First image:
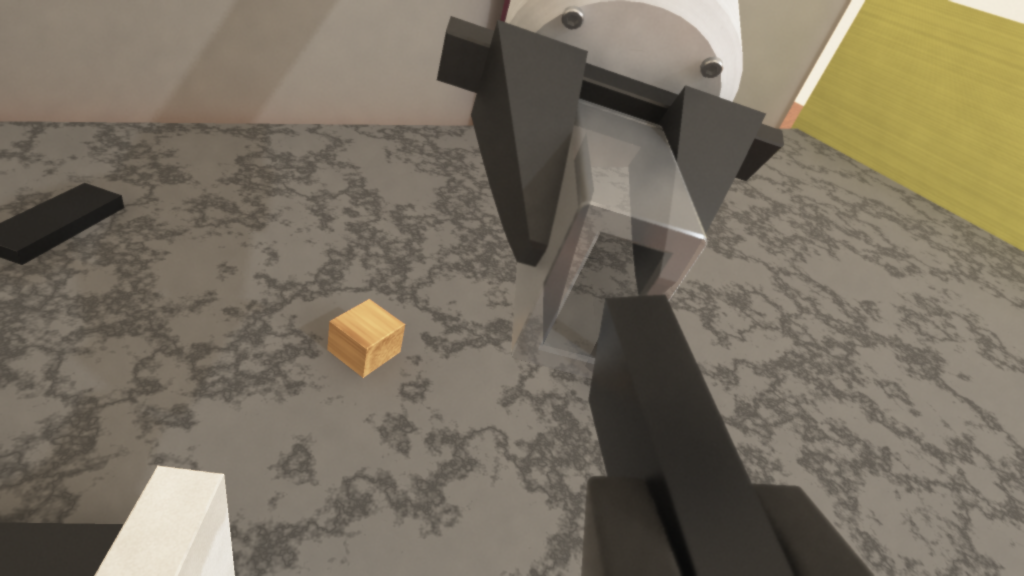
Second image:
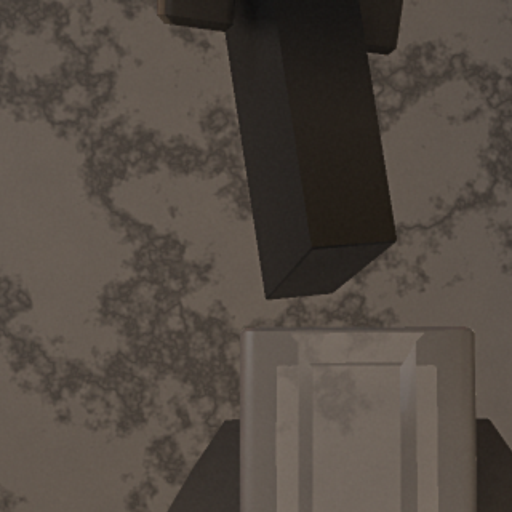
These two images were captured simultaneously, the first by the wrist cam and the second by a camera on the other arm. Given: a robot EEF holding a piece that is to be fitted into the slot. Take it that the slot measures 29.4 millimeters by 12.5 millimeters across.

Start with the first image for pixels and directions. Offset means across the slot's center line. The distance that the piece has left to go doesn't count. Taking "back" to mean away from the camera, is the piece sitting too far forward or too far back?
too far back
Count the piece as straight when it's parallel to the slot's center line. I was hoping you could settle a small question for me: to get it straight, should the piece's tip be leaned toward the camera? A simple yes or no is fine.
No
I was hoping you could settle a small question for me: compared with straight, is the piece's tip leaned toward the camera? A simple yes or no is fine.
Yes
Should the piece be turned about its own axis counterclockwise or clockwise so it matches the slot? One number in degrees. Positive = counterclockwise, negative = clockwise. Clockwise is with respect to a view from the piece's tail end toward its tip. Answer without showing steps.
-17
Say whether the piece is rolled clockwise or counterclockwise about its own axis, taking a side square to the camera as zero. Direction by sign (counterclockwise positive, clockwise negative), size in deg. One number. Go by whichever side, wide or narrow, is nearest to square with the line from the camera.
-20
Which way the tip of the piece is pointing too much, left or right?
It points too much to the left.
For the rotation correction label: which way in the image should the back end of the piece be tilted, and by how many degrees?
Left, 8°
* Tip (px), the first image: (623, 350)
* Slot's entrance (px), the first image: (600, 305)
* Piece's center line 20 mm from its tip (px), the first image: (656, 450)
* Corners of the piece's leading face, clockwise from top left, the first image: (605, 297), (665, 293), (638, 394), (588, 398)
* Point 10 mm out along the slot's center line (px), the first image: (604, 343)
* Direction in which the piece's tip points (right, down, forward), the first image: [-0.09, -0.66, 0.75]
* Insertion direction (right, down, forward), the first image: [0.05, -0.63, 0.77]
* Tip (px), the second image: (324, 274)
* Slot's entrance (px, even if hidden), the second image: (356, 350)
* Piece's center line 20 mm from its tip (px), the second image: (300, 120)
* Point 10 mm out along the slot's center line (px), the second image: (356, 270)
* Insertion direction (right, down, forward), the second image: [0.00, 1.00, -0.05]
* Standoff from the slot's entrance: 10 mm
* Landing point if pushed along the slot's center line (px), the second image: (324, 351)
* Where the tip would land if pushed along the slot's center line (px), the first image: (617, 313)
